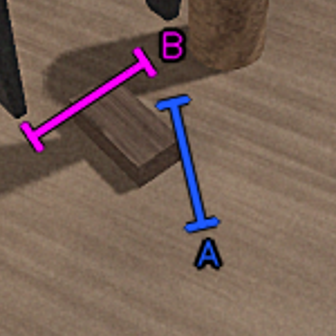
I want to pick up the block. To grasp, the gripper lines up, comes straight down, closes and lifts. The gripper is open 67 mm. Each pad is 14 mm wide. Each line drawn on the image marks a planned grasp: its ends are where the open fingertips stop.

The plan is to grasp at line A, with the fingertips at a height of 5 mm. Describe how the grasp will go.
A finger catches its edge, and pushes it aside.
